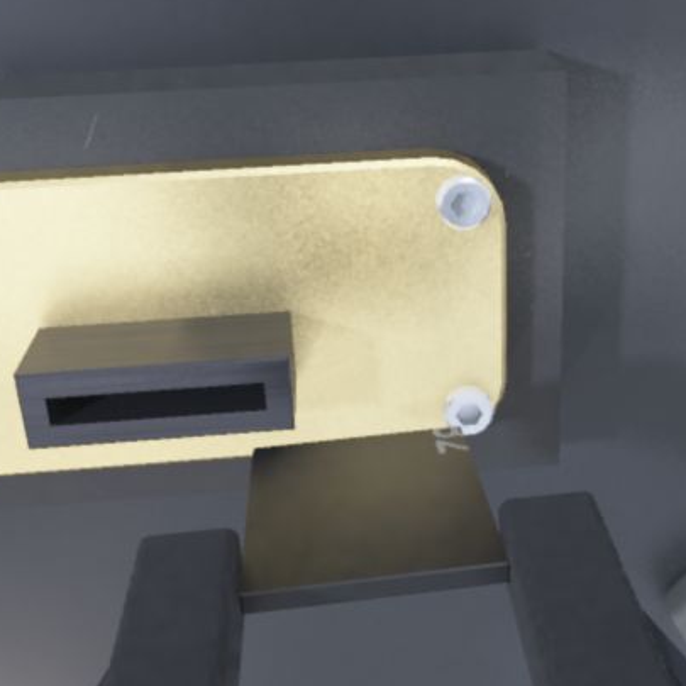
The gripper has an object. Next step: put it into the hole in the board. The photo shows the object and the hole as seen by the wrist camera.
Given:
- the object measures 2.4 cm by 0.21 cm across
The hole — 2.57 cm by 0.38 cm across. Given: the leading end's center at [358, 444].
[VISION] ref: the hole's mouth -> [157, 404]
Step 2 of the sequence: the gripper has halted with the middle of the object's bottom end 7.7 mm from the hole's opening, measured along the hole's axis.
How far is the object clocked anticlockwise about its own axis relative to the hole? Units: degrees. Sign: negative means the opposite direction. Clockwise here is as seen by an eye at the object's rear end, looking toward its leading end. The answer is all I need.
1

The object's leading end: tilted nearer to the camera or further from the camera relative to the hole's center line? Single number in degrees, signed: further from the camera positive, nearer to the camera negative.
7

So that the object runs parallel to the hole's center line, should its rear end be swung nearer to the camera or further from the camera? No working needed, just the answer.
further

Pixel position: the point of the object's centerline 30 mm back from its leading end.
[375, 577]

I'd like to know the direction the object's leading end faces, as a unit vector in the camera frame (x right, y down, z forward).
[-0.11, -0.29, 0.95]

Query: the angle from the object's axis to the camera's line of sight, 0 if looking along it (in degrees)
24°

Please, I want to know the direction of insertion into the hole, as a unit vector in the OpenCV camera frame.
[-0.10, -0.40, 0.91]

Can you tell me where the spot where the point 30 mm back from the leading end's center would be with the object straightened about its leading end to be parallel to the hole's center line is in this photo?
[371, 610]

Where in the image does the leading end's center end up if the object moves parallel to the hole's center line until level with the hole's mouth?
[355, 412]
